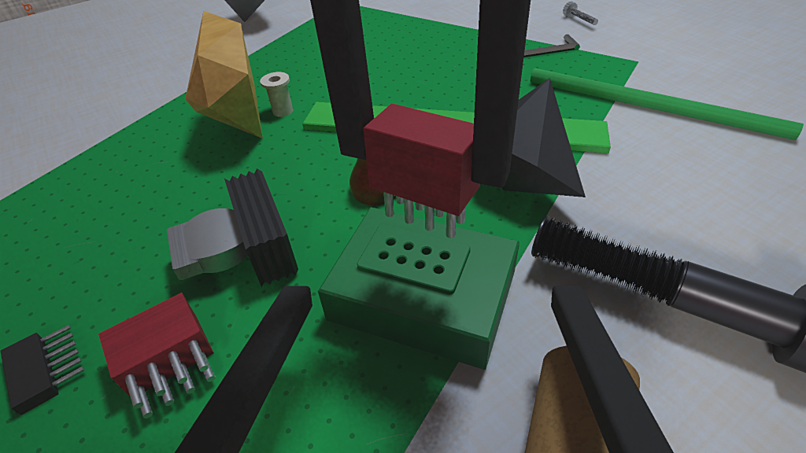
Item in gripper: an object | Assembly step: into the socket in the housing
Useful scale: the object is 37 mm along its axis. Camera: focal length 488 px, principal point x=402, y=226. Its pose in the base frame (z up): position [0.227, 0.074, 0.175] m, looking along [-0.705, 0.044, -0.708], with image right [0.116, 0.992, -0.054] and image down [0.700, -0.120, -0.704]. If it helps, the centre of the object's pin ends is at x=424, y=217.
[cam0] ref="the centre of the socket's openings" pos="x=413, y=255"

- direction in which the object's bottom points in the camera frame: [0.04, 0.74, 0.68]
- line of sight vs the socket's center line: 42 degrees
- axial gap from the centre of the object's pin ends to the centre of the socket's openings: 30.1 mm
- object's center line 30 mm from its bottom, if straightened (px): x=422, y=148
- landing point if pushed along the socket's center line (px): x=426, y=271

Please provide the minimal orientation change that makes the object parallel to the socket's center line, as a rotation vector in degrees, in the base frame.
[1, 2, 0]

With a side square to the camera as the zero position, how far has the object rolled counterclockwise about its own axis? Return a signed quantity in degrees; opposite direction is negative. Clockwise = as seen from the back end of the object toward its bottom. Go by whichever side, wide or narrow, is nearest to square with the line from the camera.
-28

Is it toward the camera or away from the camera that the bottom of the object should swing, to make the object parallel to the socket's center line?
away

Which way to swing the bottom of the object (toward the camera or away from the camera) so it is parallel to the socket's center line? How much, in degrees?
away, 3 degrees

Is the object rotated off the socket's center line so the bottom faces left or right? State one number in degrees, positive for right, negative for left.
-1

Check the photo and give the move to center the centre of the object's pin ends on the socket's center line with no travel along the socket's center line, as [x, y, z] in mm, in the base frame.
[-9.5, -3.7, 0.0]

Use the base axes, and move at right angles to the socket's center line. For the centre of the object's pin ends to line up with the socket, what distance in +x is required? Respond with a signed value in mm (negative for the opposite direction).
-9.5

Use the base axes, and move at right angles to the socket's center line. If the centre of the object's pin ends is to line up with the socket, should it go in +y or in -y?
-y

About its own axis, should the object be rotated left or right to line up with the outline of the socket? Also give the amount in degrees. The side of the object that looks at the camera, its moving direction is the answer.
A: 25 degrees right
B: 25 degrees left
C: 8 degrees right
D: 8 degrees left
C

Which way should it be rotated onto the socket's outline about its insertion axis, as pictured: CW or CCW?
CCW

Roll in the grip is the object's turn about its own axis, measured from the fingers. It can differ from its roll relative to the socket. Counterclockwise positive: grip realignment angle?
+7°

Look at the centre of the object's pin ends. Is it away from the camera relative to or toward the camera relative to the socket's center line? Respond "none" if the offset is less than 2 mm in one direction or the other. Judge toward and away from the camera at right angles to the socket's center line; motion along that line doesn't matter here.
toward

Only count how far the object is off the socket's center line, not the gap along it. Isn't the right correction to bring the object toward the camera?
No

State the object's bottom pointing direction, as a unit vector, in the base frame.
[0.04, -0.02, -1.00]
